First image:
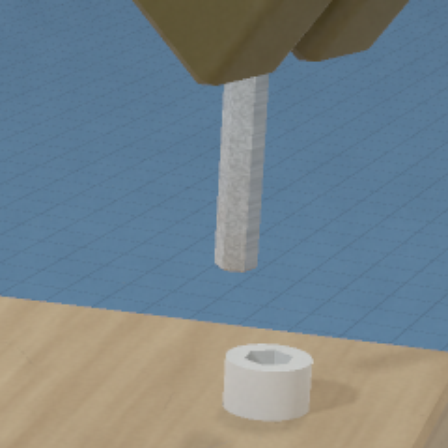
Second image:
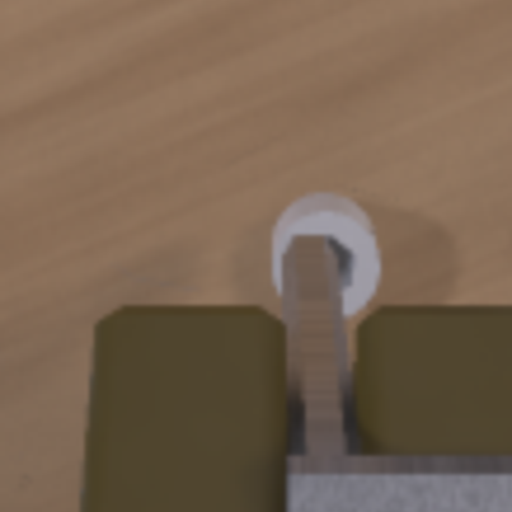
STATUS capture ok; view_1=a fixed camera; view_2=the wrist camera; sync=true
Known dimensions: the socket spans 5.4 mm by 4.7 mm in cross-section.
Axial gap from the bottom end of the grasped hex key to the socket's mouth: 9.5 mm
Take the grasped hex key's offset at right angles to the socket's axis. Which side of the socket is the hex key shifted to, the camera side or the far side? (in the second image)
The camera side, 3.9 mm.
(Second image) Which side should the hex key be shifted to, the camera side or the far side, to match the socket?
The far side, 3.9 mm.
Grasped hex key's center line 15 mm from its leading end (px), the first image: (243, 124)
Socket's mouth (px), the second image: (326, 266)
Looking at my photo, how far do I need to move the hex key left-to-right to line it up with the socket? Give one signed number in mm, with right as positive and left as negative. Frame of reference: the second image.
+1.3 mm
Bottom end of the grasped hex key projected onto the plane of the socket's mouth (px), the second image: (306, 221)
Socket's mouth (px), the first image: (268, 357)
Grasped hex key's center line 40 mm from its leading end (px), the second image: (326, 481)
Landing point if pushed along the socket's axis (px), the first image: (230, 353)
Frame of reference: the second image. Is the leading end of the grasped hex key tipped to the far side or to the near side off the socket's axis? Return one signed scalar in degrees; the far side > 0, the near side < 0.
0
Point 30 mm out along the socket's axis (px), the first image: (287, 74)
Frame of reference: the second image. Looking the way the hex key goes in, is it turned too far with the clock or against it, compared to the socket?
With it
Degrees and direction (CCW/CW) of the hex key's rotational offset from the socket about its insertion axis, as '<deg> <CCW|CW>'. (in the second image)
22 CW
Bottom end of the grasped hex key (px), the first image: (235, 267)
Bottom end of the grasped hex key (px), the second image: (308, 257)
